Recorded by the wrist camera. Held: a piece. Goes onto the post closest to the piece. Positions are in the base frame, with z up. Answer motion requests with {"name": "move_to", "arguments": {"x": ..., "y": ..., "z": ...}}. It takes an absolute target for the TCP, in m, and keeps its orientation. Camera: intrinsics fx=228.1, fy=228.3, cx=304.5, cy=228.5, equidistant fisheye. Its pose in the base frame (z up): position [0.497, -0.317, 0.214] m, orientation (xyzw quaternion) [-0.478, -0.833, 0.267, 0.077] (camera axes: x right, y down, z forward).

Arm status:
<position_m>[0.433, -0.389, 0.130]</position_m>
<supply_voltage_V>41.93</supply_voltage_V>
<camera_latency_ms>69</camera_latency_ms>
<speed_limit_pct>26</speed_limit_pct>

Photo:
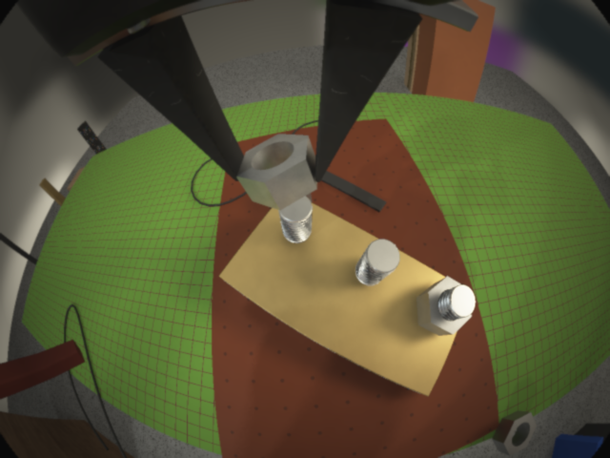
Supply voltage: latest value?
41.93 V
